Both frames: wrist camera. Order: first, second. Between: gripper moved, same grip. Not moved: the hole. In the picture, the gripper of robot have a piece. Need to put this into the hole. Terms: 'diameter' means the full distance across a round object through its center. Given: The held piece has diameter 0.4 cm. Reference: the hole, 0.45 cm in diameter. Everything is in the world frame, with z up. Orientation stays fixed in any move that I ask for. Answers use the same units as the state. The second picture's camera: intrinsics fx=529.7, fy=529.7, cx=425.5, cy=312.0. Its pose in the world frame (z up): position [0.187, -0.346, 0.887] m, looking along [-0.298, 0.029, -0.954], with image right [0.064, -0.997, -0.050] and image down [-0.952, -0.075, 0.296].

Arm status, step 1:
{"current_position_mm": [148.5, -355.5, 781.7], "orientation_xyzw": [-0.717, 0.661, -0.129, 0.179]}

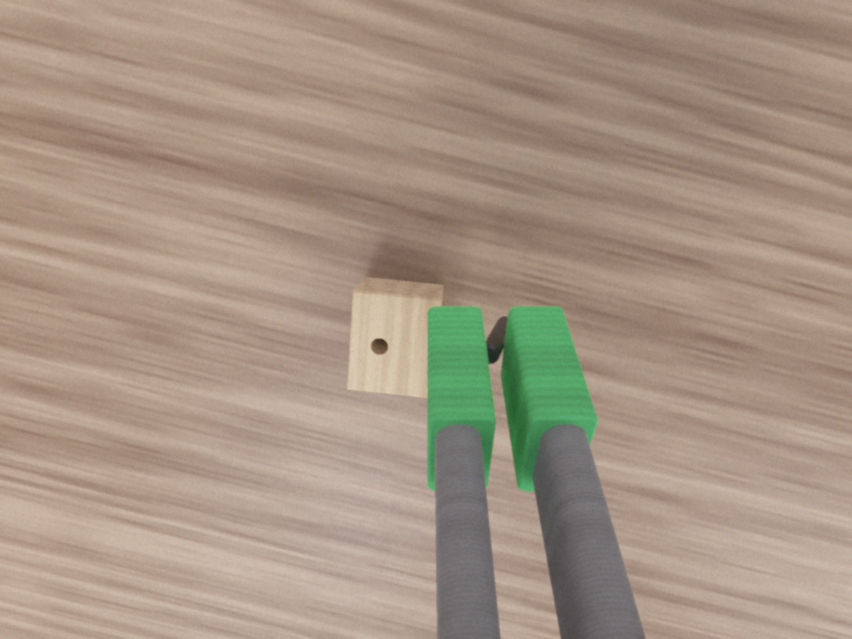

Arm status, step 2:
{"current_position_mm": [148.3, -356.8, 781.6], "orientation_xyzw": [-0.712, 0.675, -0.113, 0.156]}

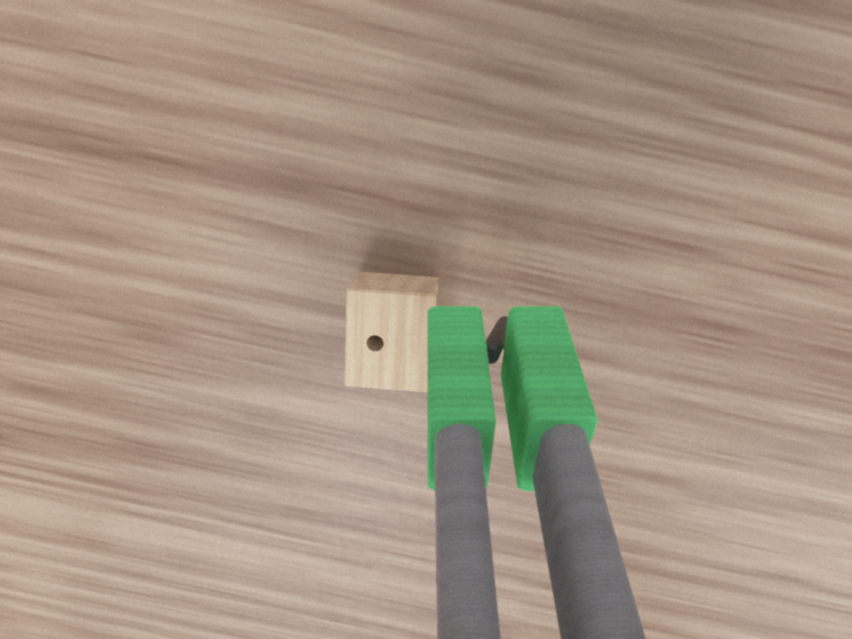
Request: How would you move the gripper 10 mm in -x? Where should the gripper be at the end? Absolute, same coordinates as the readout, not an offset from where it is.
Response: [138.3, -356.8, 781.6]

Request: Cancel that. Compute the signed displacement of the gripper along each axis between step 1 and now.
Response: [-0.2, -1.3, -0.1]

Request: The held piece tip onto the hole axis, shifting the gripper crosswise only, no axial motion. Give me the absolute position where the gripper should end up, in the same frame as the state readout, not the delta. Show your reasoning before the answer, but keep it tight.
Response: Now at [148.3, -356.8, 781.6]
Move by [-8.0, 32.1, 0.0]
x: 148.3 - 8.0 = 140.3
y: -356.8 + 32.1 = -324.7
z: 781.6 + 0.0 = 781.6
Answer: [140.3, -324.7, 781.6]
